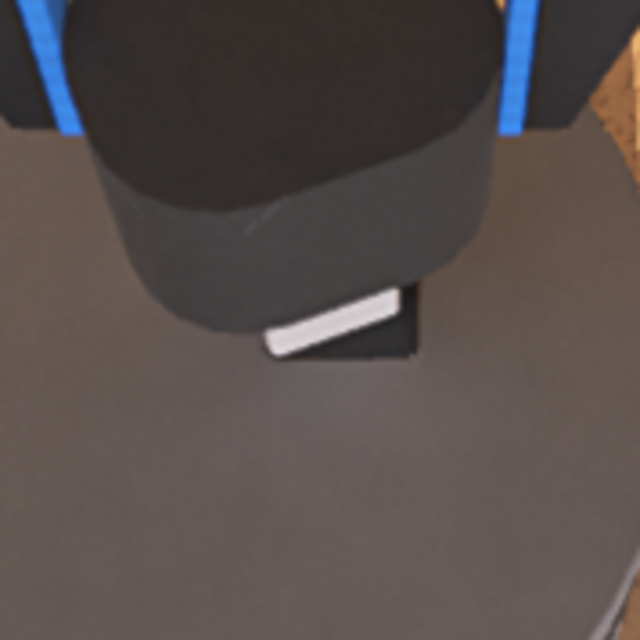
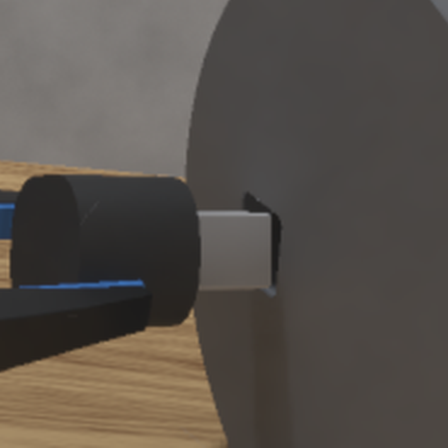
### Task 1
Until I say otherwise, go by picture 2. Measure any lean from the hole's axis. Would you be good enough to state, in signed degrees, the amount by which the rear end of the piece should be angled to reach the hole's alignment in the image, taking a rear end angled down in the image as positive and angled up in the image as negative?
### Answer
+5.4°

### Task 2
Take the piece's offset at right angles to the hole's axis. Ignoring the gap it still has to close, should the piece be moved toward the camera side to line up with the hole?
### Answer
No

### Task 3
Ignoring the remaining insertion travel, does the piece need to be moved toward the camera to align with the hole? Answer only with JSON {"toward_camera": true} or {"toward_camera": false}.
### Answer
{"toward_camera": false}

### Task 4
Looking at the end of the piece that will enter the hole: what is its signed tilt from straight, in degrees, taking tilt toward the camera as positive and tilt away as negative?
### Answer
-2.1°

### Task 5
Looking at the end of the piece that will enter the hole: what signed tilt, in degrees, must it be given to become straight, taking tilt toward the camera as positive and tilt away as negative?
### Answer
2.1°

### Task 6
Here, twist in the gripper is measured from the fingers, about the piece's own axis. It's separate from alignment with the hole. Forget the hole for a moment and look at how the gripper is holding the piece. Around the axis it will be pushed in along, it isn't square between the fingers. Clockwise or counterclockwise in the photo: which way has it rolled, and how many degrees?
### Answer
counterclockwise, 21.2 degrees

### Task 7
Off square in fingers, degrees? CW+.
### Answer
-21.2°

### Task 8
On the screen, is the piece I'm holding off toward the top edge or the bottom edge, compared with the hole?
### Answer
bottom

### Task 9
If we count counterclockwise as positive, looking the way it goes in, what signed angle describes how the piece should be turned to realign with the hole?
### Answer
-21.1°

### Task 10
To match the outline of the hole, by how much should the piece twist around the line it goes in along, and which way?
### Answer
Clockwise, 21.1°.
